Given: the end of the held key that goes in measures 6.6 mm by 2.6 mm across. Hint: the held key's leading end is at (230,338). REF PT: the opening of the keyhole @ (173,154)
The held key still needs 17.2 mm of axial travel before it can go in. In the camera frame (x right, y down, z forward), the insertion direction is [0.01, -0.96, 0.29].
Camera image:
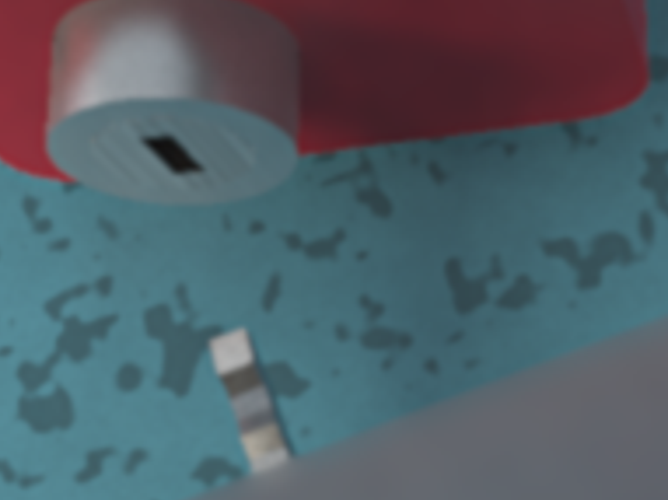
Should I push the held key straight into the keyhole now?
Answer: Not yet. Tilt the held key's tail end 20° left, pivoting on its leading end. Twist it 8° counterclockwise, as seen from its tail end. Shift the held key 4.7 mm left and 6.9 mm away from the camera. Then slide it straight in.
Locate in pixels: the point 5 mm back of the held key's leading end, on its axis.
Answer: (252,402)
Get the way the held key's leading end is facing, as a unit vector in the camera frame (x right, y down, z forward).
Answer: [-0.33, -0.91, 0.24]
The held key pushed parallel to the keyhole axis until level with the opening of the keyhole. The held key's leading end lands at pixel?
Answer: (237,117)
